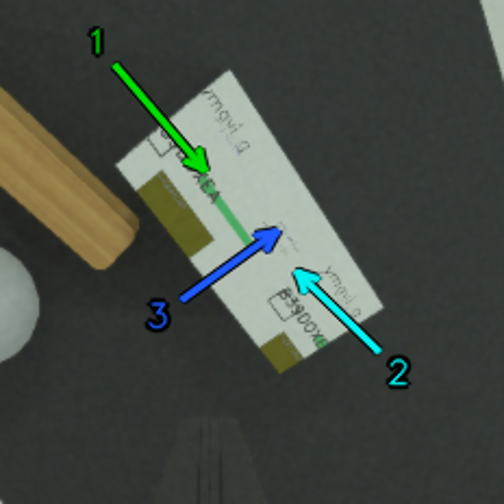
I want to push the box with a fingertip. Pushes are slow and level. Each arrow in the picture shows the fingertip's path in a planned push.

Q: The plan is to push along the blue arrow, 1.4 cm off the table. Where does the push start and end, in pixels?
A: From (183, 298) to (275, 232)

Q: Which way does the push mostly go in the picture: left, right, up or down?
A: right

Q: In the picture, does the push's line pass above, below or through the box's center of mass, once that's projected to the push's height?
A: Below it

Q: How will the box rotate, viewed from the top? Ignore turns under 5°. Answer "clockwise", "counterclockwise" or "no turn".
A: counterclockwise
